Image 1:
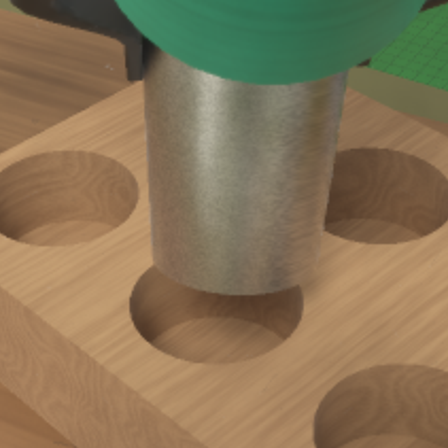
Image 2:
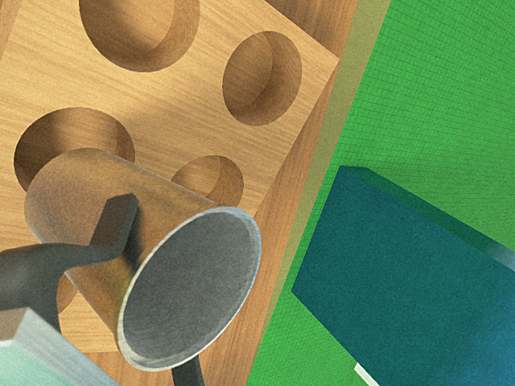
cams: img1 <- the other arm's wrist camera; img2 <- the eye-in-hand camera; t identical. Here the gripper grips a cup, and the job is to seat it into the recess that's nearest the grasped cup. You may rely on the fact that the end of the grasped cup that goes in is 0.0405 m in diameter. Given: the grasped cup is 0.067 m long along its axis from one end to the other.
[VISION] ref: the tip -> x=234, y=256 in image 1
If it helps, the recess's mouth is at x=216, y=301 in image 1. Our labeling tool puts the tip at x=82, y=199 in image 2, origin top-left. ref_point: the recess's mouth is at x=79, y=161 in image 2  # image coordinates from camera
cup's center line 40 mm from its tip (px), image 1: x=243, y=94
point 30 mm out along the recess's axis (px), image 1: x=214, y=209
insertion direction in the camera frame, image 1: [0.02, 0.67, 0.74]
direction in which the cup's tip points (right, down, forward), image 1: [-0.04, 0.84, 0.55]
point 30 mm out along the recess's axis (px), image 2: x=97, y=196
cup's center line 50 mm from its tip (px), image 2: x=163, y=261
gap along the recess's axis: 19.7 mm
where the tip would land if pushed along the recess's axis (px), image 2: x=71, y=176
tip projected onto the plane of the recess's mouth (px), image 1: x=234, y=315
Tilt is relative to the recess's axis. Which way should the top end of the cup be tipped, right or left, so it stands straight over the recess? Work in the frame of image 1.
It should be tipped left.
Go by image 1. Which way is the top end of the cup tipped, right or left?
It's tipped right.
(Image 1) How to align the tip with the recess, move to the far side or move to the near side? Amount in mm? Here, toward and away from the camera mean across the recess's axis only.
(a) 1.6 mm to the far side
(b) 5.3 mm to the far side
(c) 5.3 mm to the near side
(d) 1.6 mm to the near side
b
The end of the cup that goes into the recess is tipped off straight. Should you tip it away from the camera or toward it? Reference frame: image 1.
away
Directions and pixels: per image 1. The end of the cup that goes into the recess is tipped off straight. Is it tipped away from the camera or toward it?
toward
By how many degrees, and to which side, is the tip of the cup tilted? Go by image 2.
14.8° to the left
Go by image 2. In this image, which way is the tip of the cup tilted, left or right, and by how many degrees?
Left, 14.8 degrees
